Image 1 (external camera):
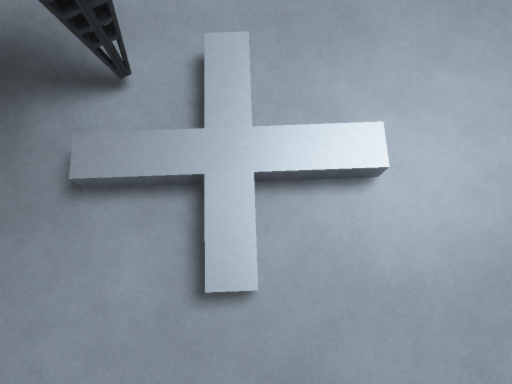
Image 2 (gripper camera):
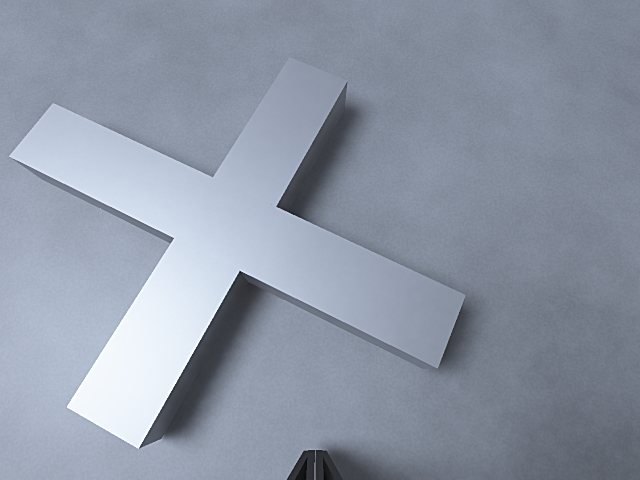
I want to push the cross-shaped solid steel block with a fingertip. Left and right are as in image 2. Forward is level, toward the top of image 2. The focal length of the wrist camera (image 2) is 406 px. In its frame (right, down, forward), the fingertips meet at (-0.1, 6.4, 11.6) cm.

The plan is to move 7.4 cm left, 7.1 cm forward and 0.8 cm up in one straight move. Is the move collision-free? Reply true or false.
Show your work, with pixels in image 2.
Path of the gripper's tip: (315, 463) to (84, 220)
Height above the table: 0.8 cm to 1.6 cm
After 4.3 cm, a finger hits the cross-shaped solid steel block at (195, 345).
Answer: false
